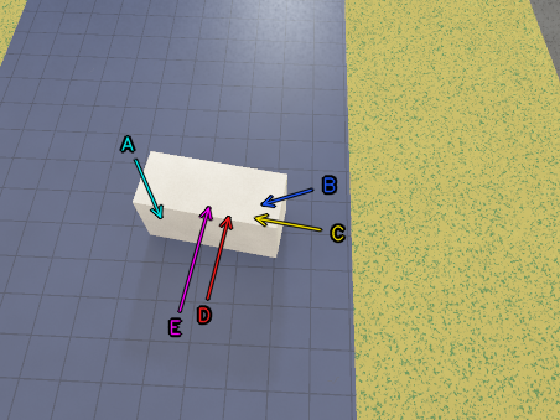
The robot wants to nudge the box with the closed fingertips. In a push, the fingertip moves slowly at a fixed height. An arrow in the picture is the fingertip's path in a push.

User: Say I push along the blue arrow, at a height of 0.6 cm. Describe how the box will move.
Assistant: It slides, and turns clockwise by about 5° (seen from above).
